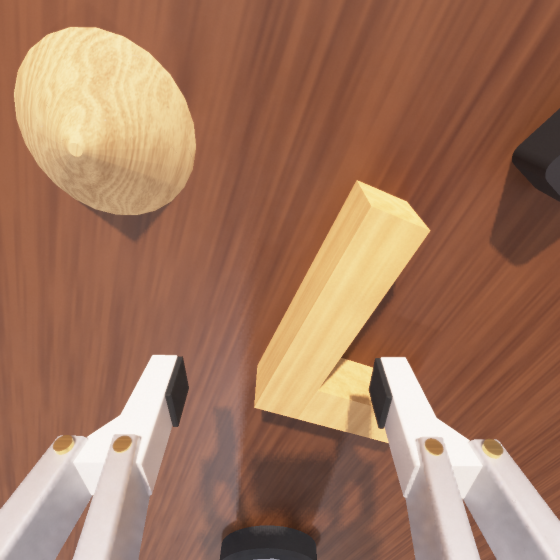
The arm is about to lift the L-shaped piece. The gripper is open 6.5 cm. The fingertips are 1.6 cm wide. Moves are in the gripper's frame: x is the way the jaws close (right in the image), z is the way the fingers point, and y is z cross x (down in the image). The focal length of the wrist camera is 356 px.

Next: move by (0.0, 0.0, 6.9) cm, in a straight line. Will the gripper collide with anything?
Yes.

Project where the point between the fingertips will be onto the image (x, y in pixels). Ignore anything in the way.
(279, 270)

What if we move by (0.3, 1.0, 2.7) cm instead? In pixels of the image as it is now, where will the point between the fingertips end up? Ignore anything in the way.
(285, 340)

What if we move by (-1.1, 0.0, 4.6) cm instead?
(256, 296)
